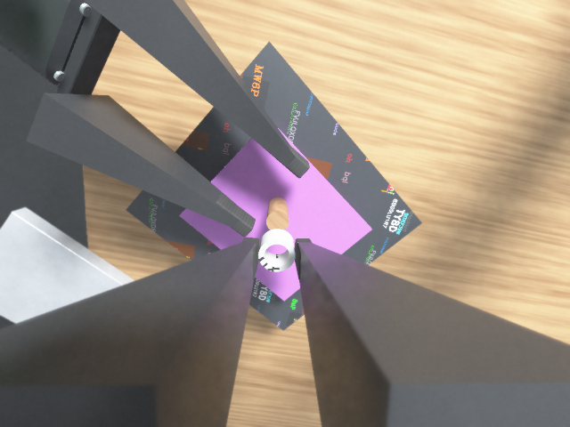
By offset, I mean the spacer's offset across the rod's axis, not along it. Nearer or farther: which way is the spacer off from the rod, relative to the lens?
Farther

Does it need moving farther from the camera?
No.
